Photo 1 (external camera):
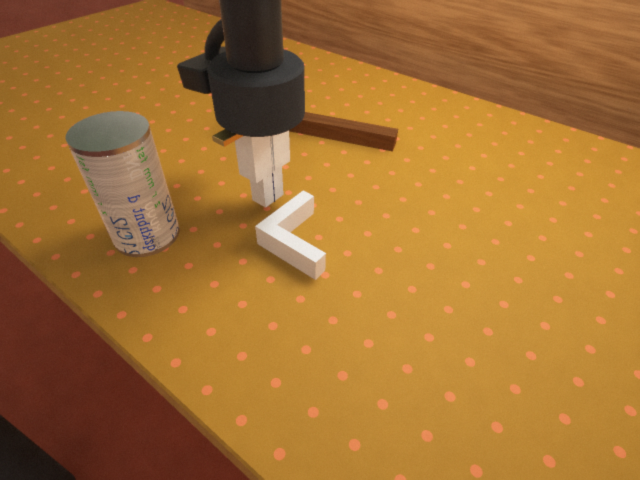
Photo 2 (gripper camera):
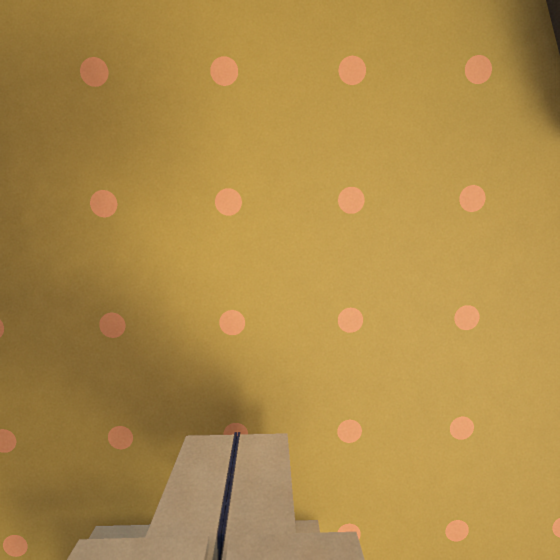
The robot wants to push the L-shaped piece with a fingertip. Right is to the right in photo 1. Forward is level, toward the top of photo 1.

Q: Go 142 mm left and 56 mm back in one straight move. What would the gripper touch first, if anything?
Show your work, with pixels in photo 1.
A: Path of the gripper's tip: (268, 198) to (121, 231)
Height above the table: 14 mm to 14 mm
After 58 mm, the body of the gripper hits the can at (148, 125).
Answer: The can
